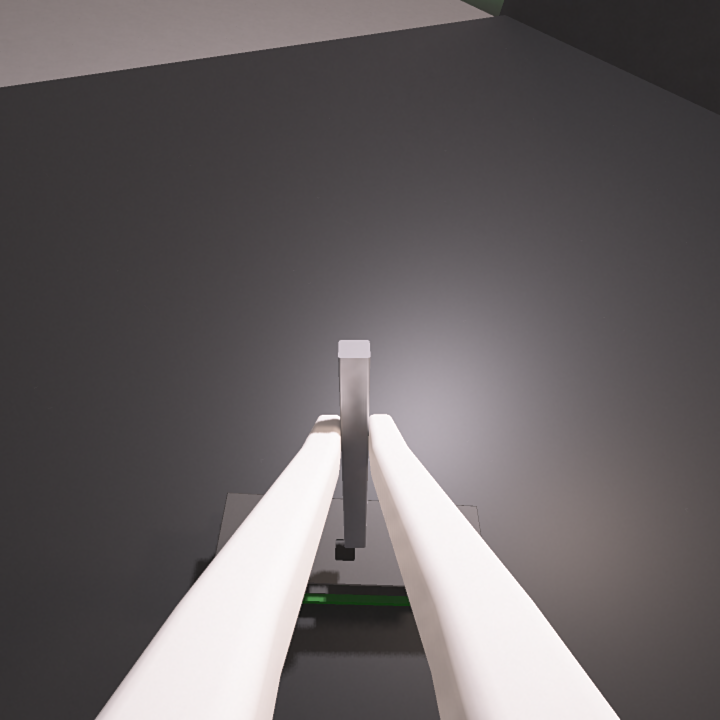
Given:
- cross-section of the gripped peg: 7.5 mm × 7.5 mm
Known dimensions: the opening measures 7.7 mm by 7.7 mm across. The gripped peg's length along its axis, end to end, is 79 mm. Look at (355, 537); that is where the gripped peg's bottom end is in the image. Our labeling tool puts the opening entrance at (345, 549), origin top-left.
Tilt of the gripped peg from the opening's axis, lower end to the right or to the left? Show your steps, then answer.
Lower end at (355, 537)
50 mm back along its center line: (354, 436)
If it were straight, that would be at (381, 490)
The difference has a component of 24.5 px to the left
At about 3.75 px/mm, that's 24.5 / 3.75 = 6.5 mm
Its rear end leans asin(6.5 / 50) = 7° that way, so its lower end points to the right
=> right
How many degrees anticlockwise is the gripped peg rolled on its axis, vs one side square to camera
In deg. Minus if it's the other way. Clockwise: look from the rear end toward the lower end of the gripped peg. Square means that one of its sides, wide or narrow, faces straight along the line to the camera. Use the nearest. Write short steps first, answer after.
Across its lower end, its midline runs from (344, 537) to (366, 537)
Square to the camera, that would run from (344, 537) to (366, 537)
So it's rolled about 0°
=> 0
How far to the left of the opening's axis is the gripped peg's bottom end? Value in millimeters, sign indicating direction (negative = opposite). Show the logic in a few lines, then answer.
Lower end at (355, 537), opening at (345, 549)
Gap along the axis ≈ 20.8 mm
Pushed straight in, it lands at (348, 550)
Its miss has a component of 3.1 px to the right
Scale that way ≈ 2.57 px/mm
Offset = 3.1 / 2.57 = 1.2 mm
=> -1.2
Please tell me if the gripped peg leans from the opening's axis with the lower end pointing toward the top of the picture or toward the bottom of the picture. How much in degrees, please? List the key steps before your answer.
Lower end at (355, 537)
50 mm back along its center line: (354, 436)
If it were straight, that would be at (381, 490)
The difference has a component of 57.0 px toward the top of the picture
At about 3.61 px/mm, that's 57.0 / 3.61 = 15.8 mm
Its rear end leans asin(15.8 / 50) = 18° that way, so its lower end points toward the bottom of the picture
=> 18 degrees down
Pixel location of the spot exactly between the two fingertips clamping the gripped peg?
(354, 430)
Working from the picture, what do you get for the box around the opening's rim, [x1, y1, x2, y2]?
[334, 538, 355, 561]
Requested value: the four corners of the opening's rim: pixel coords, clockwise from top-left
(335, 538), (355, 539), (354, 561), (334, 560)
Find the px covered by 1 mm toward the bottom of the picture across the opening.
2.8
